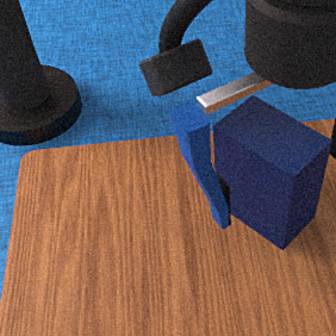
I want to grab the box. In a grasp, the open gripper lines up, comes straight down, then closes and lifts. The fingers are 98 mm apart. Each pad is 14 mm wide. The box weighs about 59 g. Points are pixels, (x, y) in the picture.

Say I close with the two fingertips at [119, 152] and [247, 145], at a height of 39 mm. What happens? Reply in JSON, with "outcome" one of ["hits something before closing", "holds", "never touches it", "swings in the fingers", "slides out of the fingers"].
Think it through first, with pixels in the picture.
Way in: a finger hits the box at [249, 97].
Answer: {"outcome": "hits something before closing"}
